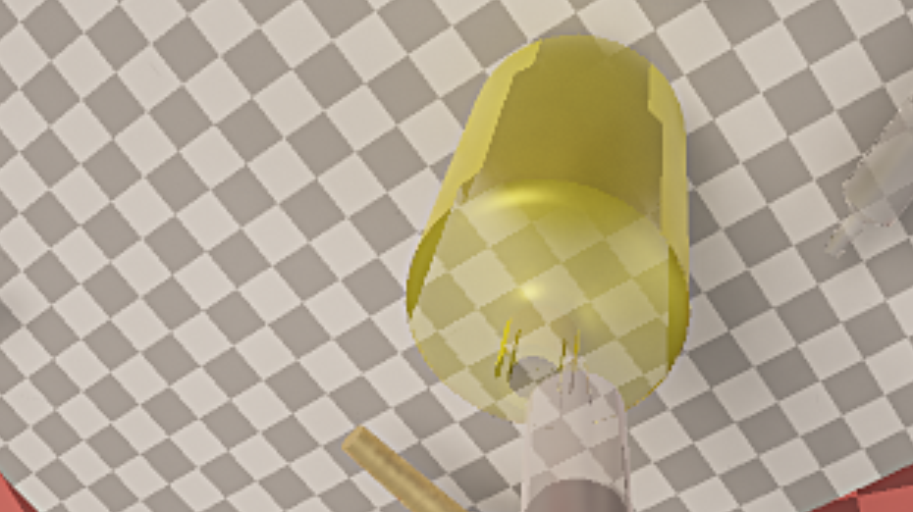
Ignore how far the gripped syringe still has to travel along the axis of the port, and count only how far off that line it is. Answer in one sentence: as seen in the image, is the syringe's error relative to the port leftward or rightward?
Its error is rightward.
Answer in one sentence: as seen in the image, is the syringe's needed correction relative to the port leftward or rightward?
Its needed correction is leftward.
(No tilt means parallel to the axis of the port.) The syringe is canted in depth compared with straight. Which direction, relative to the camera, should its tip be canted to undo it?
Toward the camera
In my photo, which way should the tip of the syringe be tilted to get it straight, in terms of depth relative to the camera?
Toward the camera
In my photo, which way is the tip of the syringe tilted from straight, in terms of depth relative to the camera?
Away from the camera
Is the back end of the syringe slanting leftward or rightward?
It slants rightward.
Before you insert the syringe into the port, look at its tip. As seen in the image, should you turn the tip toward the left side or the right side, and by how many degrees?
The right side, 4 degrees
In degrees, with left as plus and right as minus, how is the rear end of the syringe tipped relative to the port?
-4°
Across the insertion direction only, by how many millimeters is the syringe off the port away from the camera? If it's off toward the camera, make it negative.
-3.7 mm
